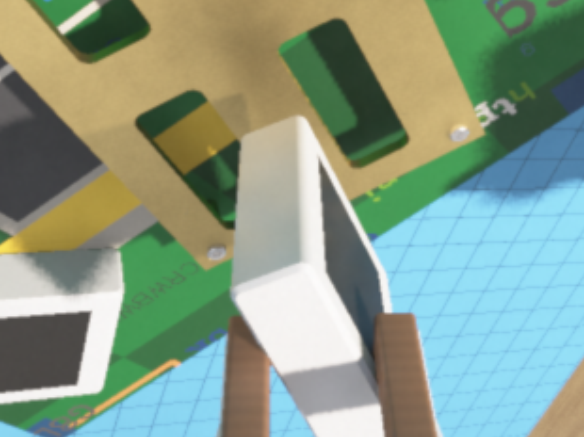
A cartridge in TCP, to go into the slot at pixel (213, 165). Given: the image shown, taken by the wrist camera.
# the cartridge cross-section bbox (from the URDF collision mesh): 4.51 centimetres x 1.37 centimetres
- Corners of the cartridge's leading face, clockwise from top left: (243, 136), (299, 115), (383, 276), (330, 295)
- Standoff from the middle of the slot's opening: 18.2 mm
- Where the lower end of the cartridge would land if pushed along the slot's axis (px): (294, 141)
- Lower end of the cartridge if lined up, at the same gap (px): (228, 235)
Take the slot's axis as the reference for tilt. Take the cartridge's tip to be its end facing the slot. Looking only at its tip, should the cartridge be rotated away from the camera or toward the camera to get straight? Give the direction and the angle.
Toward the camera, 16°
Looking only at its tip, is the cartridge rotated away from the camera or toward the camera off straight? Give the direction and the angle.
Away from the camera, 16°
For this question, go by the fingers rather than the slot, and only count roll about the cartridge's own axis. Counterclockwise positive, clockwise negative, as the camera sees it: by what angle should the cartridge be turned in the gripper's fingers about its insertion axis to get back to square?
-23°
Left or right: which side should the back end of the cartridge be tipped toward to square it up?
Right
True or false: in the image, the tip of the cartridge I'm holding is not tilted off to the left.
True
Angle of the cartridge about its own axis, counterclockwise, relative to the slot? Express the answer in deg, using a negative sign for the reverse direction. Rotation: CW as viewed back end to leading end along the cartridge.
-1
